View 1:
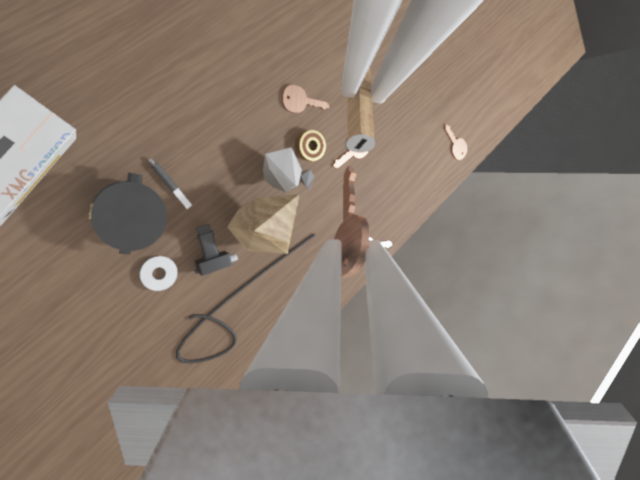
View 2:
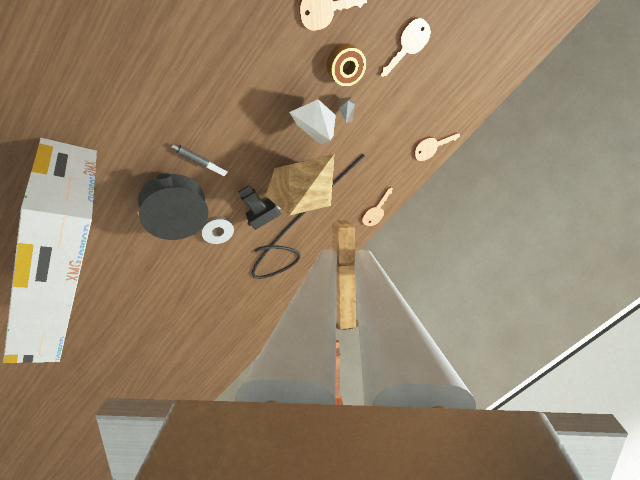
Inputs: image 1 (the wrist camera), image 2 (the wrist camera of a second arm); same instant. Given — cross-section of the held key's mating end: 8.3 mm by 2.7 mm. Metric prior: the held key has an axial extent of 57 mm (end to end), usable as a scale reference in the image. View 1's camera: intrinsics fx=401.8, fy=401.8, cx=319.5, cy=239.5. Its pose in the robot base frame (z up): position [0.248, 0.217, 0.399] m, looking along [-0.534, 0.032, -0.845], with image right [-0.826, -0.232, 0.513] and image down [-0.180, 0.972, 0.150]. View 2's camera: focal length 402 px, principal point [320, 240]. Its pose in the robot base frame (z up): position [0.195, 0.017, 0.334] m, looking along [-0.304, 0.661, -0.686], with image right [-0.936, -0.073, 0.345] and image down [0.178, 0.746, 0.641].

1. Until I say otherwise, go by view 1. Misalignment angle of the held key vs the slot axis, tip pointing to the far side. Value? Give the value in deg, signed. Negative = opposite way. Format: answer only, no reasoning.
0
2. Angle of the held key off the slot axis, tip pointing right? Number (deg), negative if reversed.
+1
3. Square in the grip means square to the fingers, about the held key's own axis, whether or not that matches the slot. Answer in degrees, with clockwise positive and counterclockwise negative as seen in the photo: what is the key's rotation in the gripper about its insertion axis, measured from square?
+28°
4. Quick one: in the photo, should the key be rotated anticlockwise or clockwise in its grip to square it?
It should be rotated anticlockwise in its grip.
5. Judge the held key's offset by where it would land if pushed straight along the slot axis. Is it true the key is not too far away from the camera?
No
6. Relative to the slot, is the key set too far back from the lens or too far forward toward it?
Too far back from the lens, 3.2 mm.
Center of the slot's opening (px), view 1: [360, 143]
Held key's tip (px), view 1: [349, 167]
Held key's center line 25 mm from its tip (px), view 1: [349, 211]
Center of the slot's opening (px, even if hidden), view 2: [344, 323]
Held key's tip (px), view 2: [336, 341]
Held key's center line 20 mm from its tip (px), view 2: [336, 377]
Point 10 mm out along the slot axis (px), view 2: [345, 342]
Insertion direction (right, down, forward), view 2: [-0.03, -0.98, -0.21]
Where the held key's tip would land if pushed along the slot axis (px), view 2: [335, 319]
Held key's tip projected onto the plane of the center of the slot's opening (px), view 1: [349, 148]
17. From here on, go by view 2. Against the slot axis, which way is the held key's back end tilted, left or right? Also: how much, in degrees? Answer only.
1° left
